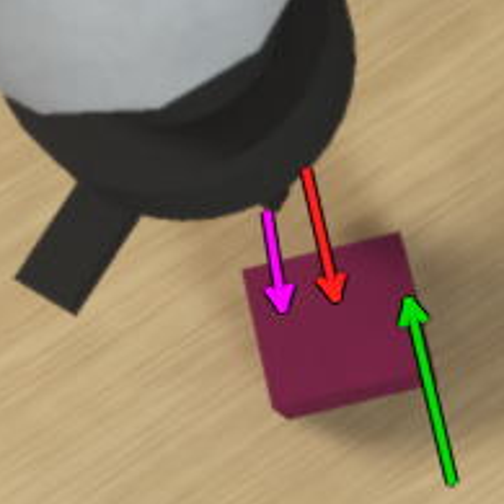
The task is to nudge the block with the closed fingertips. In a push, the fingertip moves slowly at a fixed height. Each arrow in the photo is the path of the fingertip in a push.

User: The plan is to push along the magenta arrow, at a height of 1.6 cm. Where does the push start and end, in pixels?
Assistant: From (267, 213) to (282, 308)

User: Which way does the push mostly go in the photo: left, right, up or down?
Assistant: down

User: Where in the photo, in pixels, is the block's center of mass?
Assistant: (342, 328)

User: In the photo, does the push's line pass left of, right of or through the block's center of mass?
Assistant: Left of it

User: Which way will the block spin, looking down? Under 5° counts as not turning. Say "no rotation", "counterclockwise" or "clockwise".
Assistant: counterclockwise
